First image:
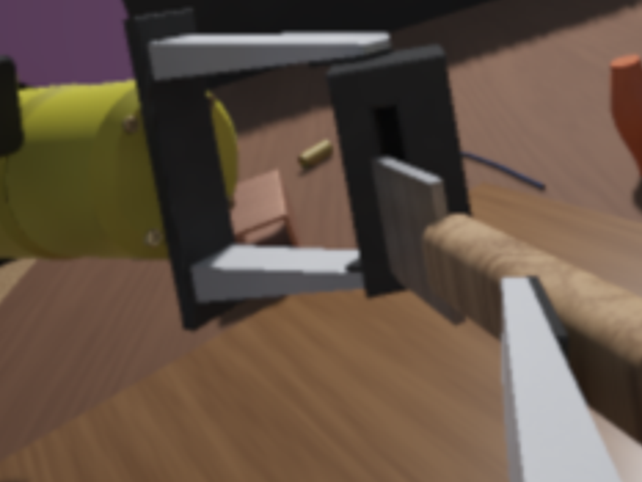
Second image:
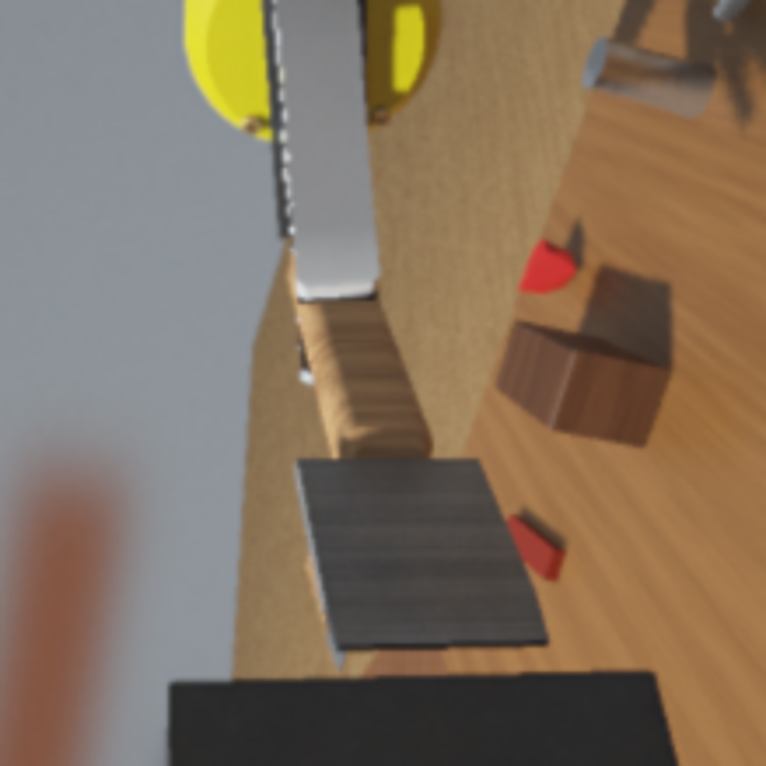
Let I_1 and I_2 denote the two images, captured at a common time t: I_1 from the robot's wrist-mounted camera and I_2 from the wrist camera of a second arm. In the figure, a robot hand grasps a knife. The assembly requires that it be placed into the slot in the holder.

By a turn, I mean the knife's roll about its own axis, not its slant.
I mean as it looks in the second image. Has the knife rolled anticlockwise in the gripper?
no
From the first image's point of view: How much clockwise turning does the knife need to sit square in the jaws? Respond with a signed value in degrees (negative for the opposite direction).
10
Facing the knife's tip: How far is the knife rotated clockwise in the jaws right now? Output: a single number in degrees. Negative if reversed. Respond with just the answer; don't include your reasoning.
10
